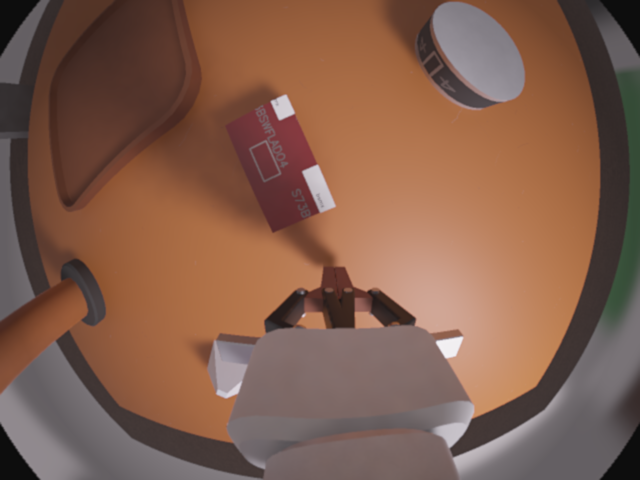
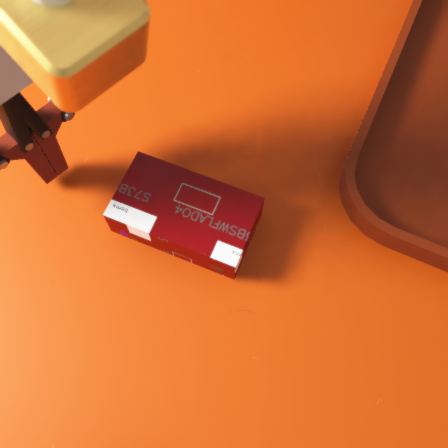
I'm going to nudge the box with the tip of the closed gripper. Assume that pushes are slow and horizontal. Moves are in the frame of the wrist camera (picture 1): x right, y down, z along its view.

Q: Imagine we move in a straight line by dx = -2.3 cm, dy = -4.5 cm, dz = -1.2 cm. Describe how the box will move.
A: It slides along with almost no turn.

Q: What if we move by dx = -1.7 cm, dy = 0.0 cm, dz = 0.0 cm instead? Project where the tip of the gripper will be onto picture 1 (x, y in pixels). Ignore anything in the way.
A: (309, 272)
